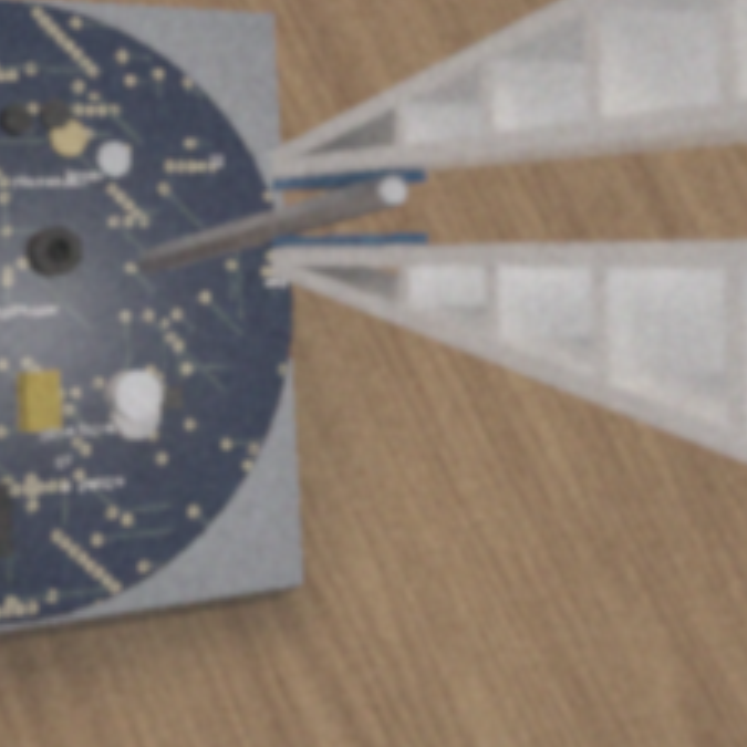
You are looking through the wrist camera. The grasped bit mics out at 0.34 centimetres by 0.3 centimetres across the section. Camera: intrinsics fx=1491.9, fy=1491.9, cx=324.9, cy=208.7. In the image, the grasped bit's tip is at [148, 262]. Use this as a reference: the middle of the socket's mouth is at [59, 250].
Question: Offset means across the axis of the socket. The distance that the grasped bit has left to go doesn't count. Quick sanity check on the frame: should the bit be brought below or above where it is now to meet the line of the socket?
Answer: Above

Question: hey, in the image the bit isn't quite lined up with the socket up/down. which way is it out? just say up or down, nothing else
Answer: down
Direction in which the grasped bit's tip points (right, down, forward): [-0.52, 0.15, 0.84]

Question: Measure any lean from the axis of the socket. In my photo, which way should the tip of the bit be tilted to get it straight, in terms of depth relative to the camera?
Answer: Away from the camera
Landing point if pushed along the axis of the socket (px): [61, 276]

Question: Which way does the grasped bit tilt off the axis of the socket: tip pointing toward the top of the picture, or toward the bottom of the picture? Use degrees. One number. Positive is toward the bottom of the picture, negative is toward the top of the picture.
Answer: 3

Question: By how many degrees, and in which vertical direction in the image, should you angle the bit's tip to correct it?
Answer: 3° up
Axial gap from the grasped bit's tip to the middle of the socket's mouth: 33.2 mm

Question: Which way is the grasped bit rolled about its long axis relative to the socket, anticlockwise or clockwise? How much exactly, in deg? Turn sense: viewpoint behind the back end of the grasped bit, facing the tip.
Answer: Hard to tell from this view: somewhere between 23° clockwise and 13° anticlockwise. A closer look or another angle would help.
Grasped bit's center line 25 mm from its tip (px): [237, 236]
